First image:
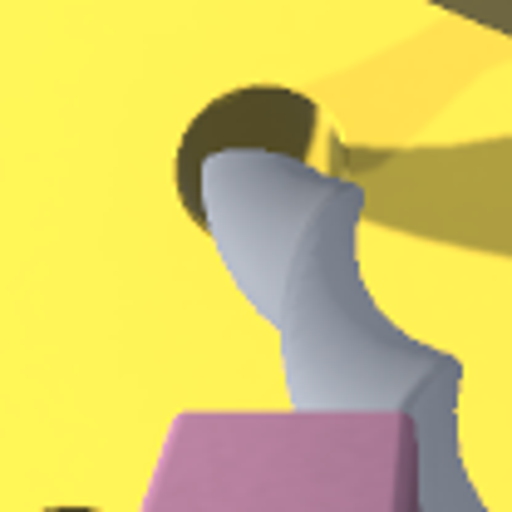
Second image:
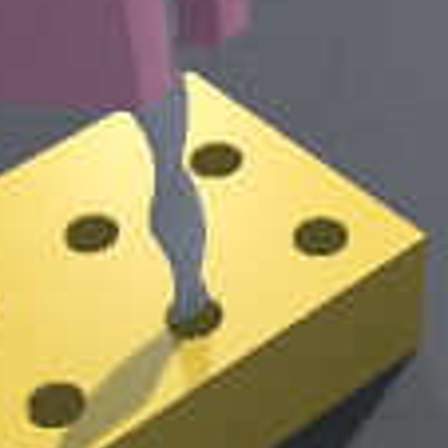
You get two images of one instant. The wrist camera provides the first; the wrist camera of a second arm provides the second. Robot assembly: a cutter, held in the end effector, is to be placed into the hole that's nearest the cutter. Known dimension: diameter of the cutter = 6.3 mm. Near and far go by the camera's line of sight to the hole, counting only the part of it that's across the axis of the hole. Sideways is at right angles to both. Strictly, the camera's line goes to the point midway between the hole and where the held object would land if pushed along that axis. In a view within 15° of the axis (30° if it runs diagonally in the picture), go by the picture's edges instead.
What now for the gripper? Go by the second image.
It's lined up and straight, so guide it straight in.
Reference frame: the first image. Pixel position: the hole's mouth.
(262, 167)
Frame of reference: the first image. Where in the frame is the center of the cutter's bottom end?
(273, 186)
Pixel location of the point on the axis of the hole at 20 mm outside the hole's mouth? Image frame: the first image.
(365, 369)
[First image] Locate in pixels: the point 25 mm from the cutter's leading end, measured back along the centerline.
(417, 465)
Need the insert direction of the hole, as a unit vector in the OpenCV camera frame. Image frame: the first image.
[-0.27, -0.52, 0.81]
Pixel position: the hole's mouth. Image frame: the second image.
(193, 317)
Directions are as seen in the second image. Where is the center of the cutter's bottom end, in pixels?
(190, 306)
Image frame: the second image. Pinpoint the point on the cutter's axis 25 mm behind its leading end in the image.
(161, 124)
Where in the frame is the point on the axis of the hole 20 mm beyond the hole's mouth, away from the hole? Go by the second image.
(175, 177)
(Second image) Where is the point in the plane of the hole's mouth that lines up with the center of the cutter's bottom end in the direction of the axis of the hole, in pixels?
(191, 317)
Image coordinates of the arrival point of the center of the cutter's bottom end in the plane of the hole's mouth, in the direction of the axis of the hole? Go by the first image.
(265, 171)
